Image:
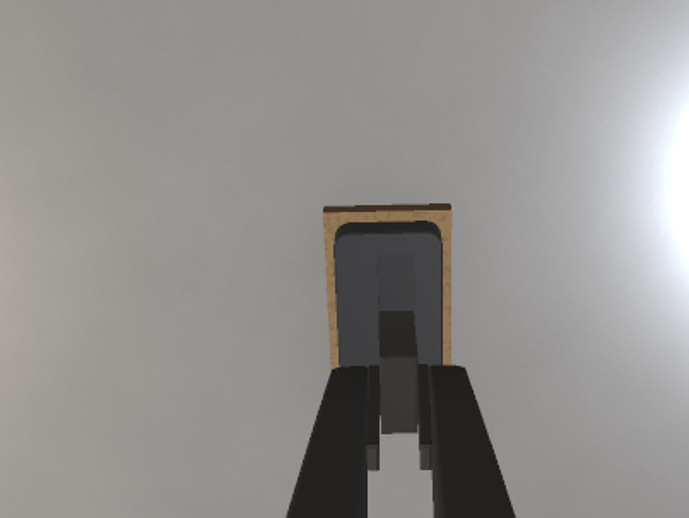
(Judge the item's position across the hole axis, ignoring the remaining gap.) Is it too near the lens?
Yes
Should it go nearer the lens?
No
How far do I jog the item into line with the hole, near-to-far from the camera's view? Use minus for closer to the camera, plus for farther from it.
+6 mm
